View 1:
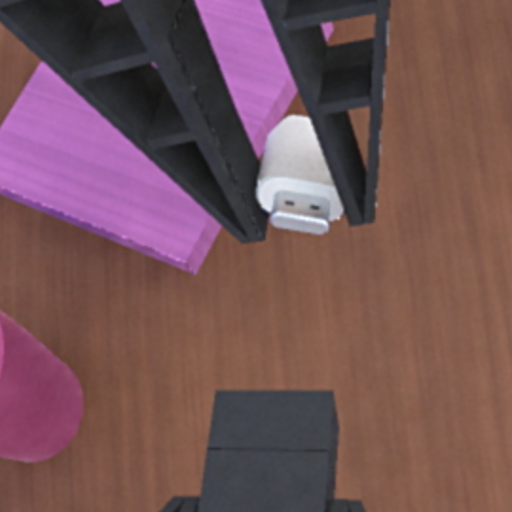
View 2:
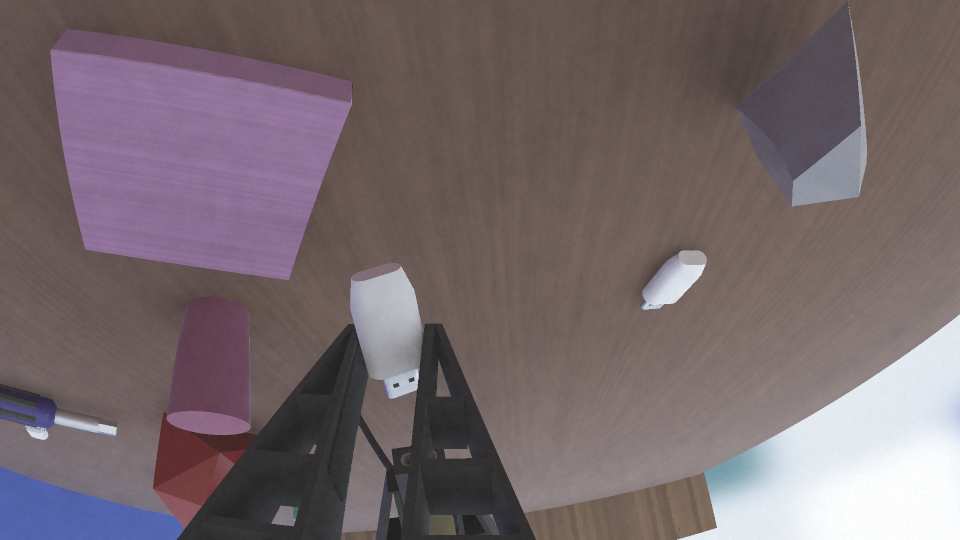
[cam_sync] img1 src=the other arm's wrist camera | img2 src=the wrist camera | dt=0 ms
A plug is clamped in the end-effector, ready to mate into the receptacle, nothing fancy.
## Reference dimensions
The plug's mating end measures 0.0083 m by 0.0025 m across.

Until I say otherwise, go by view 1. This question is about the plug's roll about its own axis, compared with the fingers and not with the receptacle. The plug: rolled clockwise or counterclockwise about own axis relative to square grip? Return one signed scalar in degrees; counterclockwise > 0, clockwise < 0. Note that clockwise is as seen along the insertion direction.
26

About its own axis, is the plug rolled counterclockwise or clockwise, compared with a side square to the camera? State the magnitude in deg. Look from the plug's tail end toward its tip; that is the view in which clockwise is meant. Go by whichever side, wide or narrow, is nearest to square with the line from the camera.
Counterclockwise, 5°

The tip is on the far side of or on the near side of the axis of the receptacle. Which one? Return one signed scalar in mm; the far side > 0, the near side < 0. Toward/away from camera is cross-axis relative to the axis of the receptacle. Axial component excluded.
0

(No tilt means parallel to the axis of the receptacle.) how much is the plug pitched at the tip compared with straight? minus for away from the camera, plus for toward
+16°

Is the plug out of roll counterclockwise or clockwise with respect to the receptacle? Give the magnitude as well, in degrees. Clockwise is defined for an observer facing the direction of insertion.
Counterclockwise, 15°

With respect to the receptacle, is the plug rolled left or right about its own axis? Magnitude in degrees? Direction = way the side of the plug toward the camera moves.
Right, 15°
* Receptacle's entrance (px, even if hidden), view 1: (278, 408)
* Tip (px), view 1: (299, 224)
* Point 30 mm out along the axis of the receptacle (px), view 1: (300, 226)
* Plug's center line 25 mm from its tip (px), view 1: (308, 144)
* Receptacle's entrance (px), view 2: (418, 457)
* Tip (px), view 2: (405, 391)
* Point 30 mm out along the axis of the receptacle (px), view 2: (405, 391)
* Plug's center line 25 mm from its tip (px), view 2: (380, 293)
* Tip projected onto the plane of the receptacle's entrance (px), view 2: (418, 458)
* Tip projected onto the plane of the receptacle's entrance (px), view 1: (277, 407)
